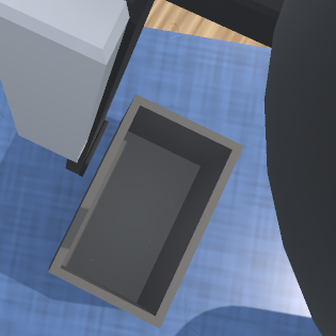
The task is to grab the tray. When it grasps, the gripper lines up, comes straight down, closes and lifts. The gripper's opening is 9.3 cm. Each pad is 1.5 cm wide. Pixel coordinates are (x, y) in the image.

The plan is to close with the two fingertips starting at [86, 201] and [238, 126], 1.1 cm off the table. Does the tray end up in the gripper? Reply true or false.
false
